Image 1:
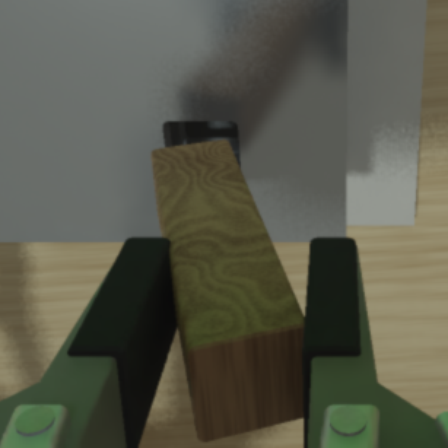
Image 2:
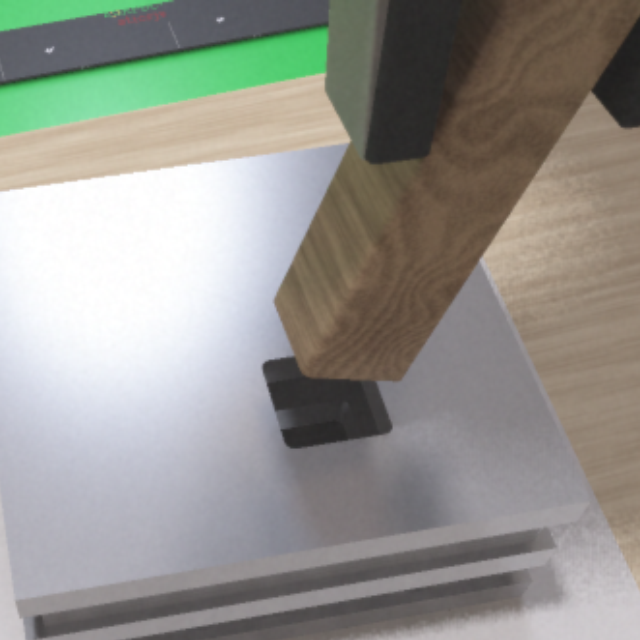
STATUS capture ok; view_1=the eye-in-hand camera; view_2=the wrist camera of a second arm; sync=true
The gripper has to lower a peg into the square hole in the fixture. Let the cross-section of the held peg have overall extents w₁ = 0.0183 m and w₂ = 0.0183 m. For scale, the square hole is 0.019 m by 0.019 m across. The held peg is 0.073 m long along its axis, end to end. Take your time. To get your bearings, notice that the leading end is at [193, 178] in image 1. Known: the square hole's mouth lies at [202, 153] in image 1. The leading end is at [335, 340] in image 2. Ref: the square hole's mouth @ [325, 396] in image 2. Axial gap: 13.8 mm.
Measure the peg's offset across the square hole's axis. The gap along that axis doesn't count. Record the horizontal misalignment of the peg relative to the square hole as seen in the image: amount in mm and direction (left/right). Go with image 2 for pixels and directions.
0.6 mm left
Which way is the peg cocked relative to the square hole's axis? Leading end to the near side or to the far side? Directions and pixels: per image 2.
near side
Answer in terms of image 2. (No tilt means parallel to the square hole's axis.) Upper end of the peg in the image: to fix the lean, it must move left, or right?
left
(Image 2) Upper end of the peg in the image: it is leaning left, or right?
right
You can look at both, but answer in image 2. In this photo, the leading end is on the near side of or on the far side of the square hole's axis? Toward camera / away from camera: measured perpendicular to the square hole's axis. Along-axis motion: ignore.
far side
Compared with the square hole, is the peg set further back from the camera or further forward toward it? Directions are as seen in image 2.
Further back
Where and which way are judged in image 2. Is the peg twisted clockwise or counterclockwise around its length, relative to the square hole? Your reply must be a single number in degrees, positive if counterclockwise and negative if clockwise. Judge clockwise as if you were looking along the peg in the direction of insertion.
0
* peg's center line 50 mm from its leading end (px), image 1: [228, 299]
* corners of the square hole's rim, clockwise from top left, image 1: [161, 121], [237, 121], [242, 184], [169, 184]
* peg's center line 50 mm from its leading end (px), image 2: [491, 65]
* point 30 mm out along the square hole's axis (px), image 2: [354, 282]
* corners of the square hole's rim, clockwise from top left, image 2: [259, 361], [362, 345], [395, 432], [286, 450]
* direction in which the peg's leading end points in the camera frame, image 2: [-0.26, 0.63, 0.73]
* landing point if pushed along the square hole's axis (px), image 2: [324, 389]
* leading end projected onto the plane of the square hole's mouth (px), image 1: [202, 148]
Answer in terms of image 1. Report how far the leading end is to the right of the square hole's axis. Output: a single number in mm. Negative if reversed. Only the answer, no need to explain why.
-0.4
